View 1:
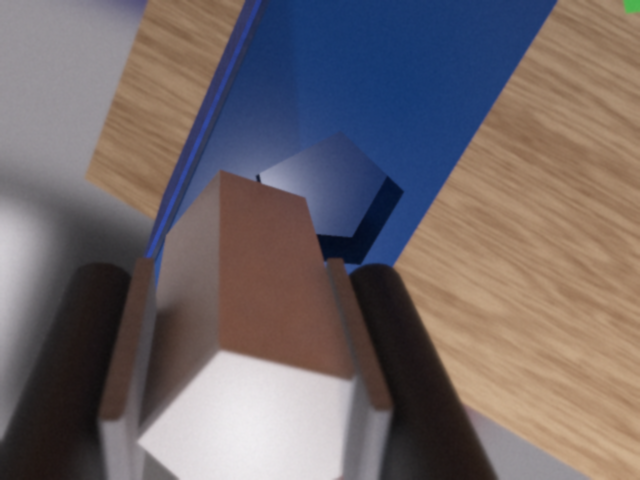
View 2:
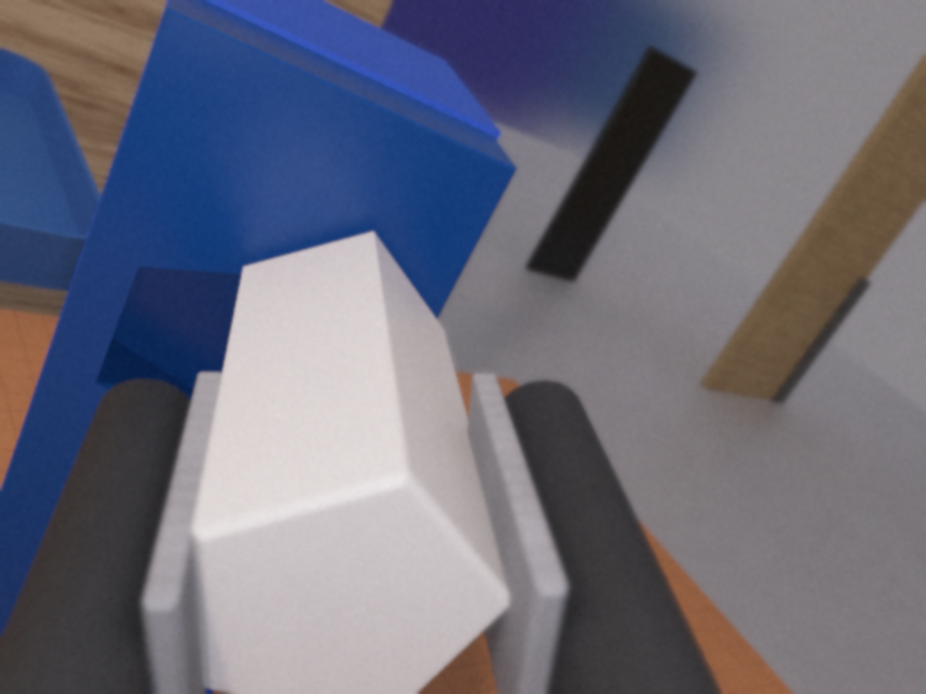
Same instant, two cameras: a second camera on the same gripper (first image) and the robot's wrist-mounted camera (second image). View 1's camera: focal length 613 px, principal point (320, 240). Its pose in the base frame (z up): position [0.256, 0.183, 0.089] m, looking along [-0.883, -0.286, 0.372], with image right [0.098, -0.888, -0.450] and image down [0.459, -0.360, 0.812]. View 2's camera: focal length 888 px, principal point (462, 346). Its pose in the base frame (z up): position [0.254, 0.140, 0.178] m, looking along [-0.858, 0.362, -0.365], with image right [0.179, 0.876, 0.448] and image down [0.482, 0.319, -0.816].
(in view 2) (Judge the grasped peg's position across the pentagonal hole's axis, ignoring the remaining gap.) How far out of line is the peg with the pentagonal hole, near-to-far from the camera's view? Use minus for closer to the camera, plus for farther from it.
-5.6 mm

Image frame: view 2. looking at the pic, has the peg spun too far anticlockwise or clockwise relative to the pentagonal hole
anticlockwise

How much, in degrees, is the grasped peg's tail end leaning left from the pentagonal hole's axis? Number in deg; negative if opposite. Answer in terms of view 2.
2

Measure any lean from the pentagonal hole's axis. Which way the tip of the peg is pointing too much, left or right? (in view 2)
It points too much to the right.

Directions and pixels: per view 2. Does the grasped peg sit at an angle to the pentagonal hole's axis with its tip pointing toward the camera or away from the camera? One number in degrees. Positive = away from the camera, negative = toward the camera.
1

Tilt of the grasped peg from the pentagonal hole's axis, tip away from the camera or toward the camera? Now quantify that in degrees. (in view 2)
away, 1°

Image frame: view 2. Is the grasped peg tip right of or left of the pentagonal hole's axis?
right

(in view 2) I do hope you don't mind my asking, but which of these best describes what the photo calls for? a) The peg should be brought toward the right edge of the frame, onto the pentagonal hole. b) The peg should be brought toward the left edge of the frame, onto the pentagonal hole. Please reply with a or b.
b
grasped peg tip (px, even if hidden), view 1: (242, 234)
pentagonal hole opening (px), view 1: (327, 206)
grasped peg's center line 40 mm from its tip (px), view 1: (251, 389)
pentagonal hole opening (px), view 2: (210, 356)
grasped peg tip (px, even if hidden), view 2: (335, 325)
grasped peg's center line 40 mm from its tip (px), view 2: (342, 546)
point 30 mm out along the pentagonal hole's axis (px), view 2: (188, 514)
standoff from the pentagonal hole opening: 1.9 mm
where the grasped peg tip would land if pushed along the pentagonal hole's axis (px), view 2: (335, 318)
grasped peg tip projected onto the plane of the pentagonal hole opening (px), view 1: (242, 229)

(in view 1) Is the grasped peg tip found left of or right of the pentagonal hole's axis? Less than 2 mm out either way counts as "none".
left

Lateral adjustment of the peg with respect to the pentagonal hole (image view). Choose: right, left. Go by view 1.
Right

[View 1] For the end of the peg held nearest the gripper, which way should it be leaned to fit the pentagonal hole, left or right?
left

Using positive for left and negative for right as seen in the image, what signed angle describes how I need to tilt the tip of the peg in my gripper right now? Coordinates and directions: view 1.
-2°
